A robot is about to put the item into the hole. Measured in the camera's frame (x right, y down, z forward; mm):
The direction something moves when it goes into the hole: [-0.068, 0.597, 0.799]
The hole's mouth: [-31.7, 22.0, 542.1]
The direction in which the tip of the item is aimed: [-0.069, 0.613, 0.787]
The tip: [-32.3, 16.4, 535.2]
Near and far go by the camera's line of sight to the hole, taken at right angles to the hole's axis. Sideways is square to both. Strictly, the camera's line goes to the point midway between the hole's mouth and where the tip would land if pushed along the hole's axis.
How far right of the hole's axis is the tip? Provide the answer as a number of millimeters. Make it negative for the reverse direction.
-1.2
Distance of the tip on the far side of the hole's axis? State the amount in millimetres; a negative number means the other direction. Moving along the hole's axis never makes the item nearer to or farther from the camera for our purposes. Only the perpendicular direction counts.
0.4
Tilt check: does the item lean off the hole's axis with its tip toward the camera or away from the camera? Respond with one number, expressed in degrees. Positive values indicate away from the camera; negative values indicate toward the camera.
-1
